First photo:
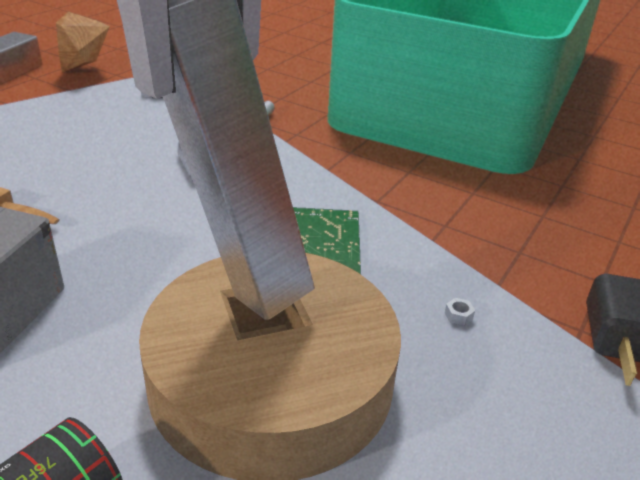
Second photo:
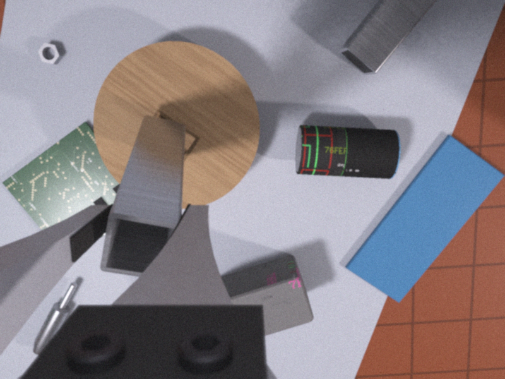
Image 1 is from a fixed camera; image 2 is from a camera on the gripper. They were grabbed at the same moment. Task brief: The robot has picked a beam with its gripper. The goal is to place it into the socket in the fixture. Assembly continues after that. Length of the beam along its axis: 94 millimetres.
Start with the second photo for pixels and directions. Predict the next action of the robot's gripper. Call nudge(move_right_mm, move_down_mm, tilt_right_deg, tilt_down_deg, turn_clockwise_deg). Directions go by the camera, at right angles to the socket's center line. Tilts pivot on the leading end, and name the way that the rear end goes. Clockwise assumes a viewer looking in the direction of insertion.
nudge(0.5, 3.5, -7, -13, 19)

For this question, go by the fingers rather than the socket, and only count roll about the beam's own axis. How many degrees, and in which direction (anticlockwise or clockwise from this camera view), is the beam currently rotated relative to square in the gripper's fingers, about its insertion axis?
16°, clockwise

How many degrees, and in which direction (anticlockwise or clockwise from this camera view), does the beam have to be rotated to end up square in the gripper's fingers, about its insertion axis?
16°, anticlockwise
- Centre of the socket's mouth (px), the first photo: [265, 307]
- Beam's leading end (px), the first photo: [274, 291]
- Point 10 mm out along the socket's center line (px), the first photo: [265, 284]
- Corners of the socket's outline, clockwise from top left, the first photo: [226, 293], [286, 282], [305, 322], [241, 335]
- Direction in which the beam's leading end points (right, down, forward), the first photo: [0.21, 0.81, 0.54]
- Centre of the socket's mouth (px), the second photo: [165, 144]
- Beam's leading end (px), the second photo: [161, 138]
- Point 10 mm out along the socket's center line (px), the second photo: [161, 146]
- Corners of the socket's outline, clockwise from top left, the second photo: [159, 114], [195, 138], [172, 172], [137, 149]
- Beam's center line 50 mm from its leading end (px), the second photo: [152, 182]
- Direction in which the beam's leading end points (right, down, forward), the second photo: [-0.12, -0.44, 0.89]
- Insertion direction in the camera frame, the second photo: [0.00, -0.23, 0.97]
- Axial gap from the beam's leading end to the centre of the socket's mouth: 8 mm
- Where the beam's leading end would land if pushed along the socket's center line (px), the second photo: [164, 137]
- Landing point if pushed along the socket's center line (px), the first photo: [274, 311]
